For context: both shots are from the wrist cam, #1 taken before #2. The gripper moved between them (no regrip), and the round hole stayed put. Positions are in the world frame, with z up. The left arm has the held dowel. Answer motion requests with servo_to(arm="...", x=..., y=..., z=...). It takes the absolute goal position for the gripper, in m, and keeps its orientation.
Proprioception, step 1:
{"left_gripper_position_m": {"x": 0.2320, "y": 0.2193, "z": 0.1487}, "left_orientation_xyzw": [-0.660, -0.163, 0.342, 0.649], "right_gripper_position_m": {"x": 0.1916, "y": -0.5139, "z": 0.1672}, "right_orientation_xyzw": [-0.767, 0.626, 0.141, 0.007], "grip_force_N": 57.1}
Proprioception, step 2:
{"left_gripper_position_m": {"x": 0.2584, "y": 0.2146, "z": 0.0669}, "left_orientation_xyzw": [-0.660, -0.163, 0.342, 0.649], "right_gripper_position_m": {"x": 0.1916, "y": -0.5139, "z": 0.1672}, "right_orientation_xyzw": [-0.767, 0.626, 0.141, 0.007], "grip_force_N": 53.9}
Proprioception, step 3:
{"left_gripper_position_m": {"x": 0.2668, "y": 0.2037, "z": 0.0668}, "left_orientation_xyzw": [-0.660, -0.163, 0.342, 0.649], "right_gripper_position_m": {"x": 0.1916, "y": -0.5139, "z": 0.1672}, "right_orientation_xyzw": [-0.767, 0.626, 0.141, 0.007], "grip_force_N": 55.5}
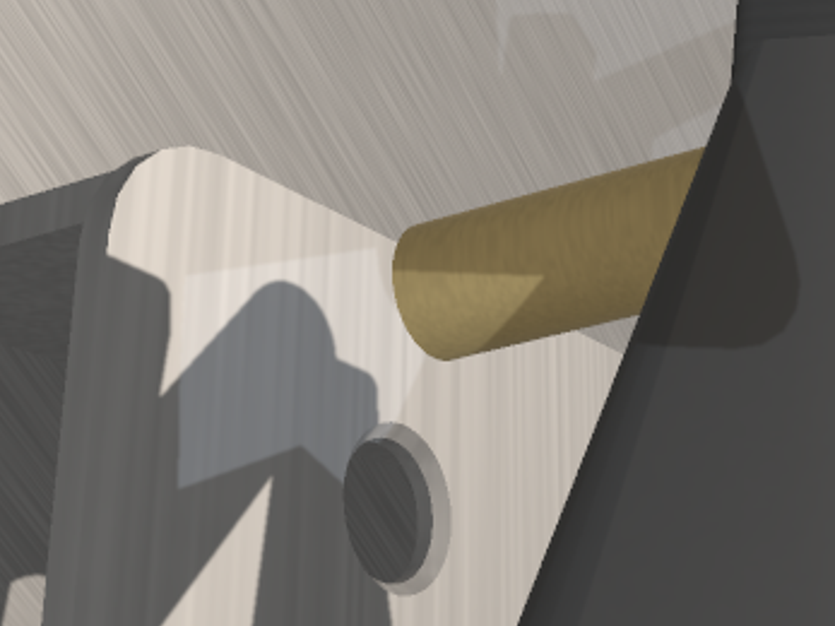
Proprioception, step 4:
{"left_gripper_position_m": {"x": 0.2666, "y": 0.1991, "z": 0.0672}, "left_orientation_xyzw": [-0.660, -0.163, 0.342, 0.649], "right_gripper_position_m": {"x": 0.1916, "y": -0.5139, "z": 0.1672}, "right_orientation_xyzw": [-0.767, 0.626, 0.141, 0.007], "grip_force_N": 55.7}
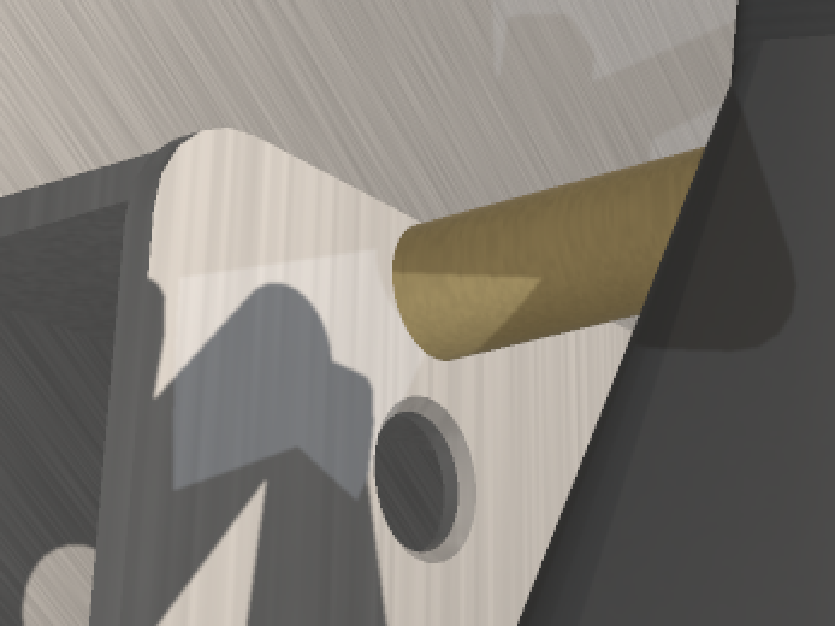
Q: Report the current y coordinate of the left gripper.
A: 0.1991

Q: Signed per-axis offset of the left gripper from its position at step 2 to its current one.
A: {"x": 0.0082, "y": -0.0155, "z": 0.0003}

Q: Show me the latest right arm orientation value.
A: [-0.767, 0.626, 0.141, 0.007]

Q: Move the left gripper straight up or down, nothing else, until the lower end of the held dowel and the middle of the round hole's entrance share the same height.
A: servo_to(arm="left", x=0.2666, y=0.1991, z=0.0571)

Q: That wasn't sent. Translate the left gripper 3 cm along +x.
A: servo_to(arm="left", x=0.2966, y=0.1991, z=0.0672)
